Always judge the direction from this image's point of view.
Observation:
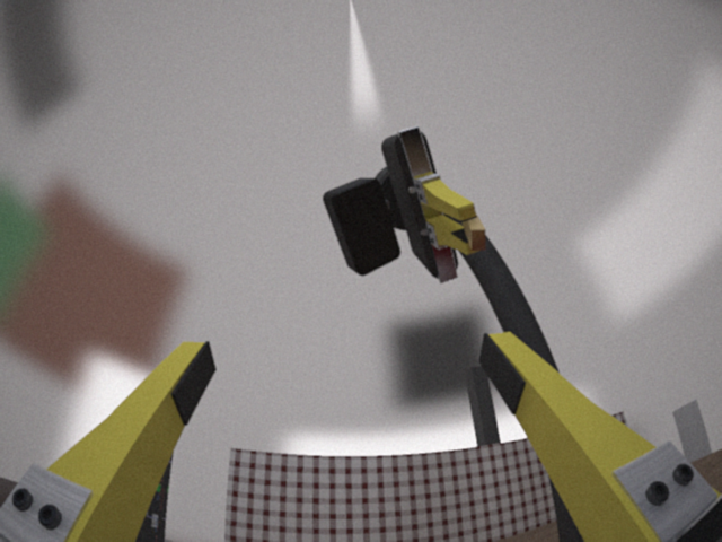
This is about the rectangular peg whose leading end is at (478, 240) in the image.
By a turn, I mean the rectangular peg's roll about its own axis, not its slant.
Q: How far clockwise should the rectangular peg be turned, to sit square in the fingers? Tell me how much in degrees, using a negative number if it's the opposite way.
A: -11
